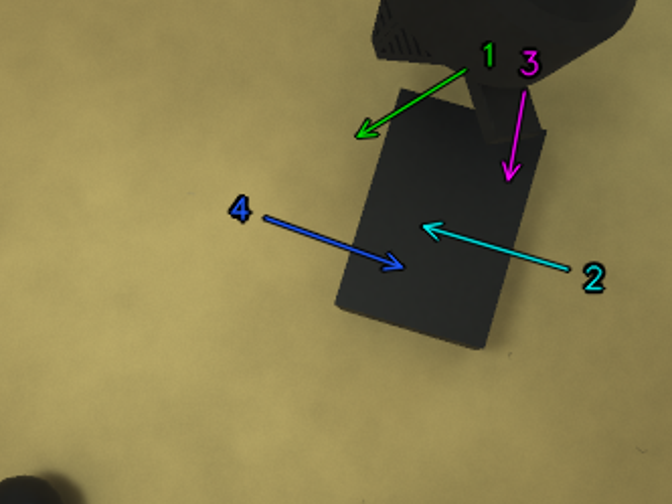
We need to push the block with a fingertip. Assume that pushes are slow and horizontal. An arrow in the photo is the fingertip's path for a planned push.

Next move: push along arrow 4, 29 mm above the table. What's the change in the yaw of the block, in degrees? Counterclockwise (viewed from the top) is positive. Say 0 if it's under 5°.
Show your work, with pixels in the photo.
The push goes from [265, 218] to [401, 266].
In the photo, it goes mostly right.
The center of mass is at [438, 224].
The push's line passes below the center of mass.
Pushing right, below the center of mass, turns it counterclockwise.
Answer: 37
